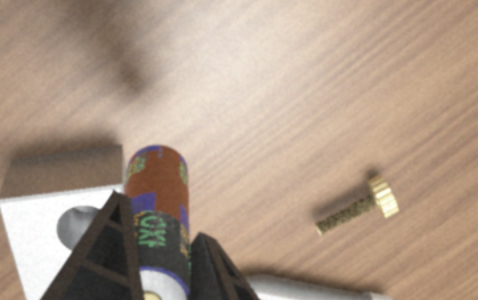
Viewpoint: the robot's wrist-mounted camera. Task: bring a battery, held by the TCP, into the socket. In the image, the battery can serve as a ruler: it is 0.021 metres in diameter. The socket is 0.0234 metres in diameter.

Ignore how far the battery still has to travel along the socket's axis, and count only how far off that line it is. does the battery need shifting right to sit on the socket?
no
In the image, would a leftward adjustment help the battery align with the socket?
Yes
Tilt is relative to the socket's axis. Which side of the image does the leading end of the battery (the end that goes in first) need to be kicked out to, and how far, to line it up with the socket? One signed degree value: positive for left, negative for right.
5°
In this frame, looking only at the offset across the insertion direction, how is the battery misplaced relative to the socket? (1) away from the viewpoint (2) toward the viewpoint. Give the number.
2
